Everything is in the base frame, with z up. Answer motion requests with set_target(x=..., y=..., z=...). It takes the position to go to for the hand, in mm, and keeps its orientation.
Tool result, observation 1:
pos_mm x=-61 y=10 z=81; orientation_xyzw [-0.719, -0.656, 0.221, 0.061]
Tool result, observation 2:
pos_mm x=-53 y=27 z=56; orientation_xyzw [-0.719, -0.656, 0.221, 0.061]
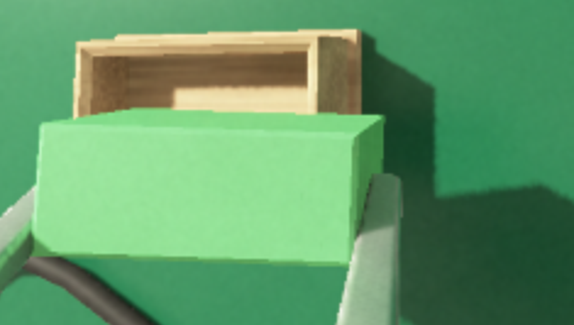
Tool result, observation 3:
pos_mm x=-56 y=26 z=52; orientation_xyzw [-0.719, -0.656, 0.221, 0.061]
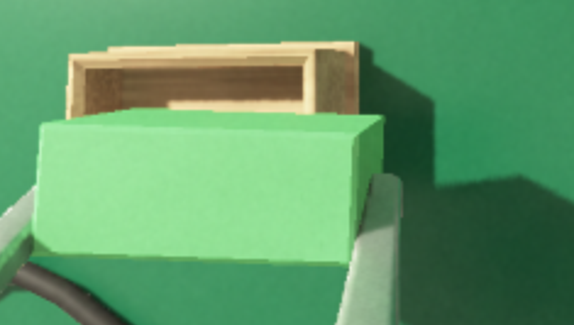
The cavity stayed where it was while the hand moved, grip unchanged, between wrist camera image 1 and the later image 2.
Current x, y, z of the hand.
x=-56 y=26 z=52
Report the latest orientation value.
[-0.719, -0.656, 0.221, 0.061]
